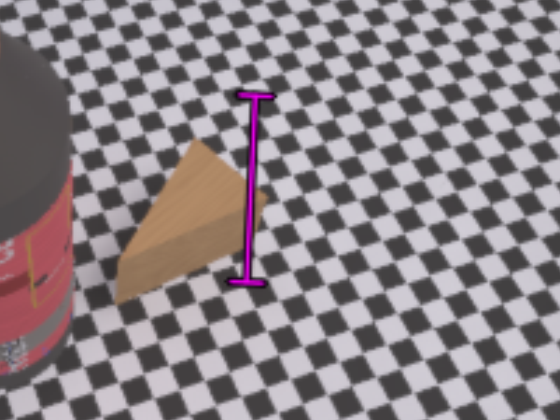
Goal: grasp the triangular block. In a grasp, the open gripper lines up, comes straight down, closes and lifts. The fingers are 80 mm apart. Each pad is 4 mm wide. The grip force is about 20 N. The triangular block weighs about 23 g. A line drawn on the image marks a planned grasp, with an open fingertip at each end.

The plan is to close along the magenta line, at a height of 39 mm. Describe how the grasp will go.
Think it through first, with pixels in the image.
Open fingertips: (246, 282) and (255, 95)
Way in: clear.
Between the pads: nothing. They close 2 mm short of it.
Answer: The fingers miss it, and close on air.
